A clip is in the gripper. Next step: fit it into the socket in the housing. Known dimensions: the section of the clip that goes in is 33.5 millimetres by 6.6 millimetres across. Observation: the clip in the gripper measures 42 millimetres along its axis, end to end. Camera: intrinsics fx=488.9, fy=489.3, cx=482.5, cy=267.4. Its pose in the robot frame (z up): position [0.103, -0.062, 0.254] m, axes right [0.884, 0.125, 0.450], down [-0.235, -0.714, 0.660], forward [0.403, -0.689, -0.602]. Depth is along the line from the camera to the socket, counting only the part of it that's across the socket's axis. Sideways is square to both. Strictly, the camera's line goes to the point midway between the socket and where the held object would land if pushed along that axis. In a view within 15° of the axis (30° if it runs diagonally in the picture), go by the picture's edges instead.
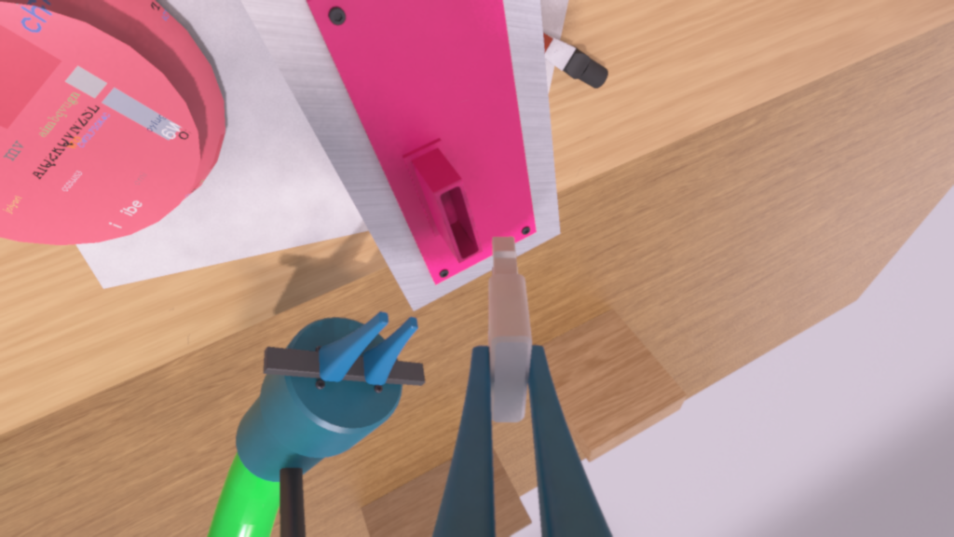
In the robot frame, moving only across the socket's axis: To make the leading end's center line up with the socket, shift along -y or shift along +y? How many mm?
0 mm
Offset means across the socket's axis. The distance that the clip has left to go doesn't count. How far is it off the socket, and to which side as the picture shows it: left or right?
2 mm to the right
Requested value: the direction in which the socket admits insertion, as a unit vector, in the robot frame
[0.00, 0.00, -1.00]
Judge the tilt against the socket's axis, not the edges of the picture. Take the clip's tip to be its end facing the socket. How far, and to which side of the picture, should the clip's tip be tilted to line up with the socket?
21° to the left
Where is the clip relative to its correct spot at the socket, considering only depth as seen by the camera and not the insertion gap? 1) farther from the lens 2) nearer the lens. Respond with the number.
1
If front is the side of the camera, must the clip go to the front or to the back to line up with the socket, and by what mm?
To the front, 1 mm.
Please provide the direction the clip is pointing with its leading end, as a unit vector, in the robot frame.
[0.44, -0.02, -0.90]
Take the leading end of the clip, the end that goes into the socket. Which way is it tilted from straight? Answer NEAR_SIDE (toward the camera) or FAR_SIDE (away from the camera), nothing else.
FAR_SIDE
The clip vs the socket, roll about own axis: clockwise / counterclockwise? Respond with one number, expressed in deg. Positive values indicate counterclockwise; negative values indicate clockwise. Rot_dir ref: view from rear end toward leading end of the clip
-13
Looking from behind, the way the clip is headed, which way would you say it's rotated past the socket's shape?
Clockwise.
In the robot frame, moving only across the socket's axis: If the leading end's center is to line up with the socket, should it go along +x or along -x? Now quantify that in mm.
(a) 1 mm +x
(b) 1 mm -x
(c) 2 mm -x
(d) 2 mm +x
c
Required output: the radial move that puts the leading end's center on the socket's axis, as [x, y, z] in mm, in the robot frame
[-2.4, 0.1, 0.0]
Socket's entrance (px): (460,225)
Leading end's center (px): (502,273)
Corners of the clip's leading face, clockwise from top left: (492,236), (514,236), (510,305), (491,306)
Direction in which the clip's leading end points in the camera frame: [-0.01, -0.68, 0.73]
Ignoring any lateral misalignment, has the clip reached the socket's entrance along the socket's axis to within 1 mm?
No
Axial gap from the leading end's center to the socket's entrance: 26 mm
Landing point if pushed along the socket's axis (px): (467,224)
